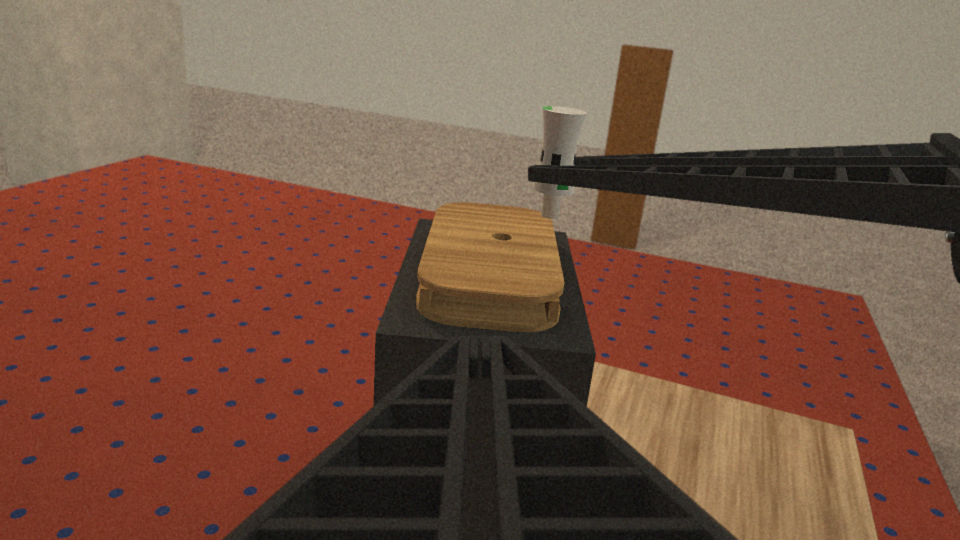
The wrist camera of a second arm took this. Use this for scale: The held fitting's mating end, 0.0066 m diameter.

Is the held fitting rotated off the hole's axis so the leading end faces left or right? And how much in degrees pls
0°

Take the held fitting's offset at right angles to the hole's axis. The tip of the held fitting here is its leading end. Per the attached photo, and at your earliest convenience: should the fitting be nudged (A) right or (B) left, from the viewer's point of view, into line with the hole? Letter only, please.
B

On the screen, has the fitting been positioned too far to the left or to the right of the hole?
It has been positioned too far to the right.

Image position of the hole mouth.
(501,236)

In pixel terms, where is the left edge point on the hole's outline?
(491,235)

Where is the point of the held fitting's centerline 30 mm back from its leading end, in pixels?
(561,132)

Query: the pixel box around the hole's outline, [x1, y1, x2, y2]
[491, 233, 511, 240]

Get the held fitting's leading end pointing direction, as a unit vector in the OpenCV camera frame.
[-0.09, 0.92, 0.38]

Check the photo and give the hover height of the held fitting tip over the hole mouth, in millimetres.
11 mm

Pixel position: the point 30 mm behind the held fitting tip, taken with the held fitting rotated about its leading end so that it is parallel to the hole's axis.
(560,132)

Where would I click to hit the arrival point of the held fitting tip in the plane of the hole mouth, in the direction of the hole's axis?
(546,243)

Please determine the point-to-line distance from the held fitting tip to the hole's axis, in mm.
16 mm
